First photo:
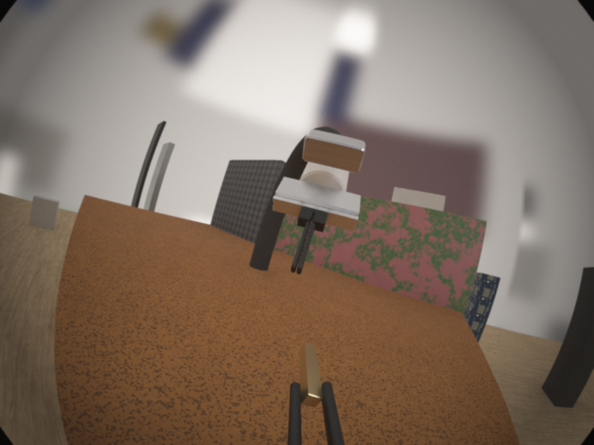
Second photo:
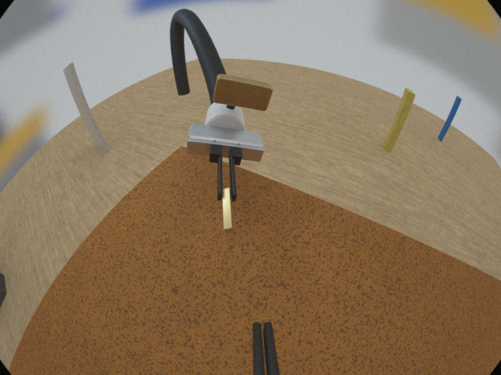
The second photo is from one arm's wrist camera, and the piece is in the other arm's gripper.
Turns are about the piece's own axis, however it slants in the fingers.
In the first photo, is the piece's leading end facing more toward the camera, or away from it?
Away

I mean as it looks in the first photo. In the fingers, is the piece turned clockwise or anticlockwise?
Clockwise

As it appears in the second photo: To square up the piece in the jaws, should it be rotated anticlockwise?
No

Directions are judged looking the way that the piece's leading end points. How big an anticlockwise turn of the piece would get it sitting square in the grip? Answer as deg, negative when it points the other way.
28
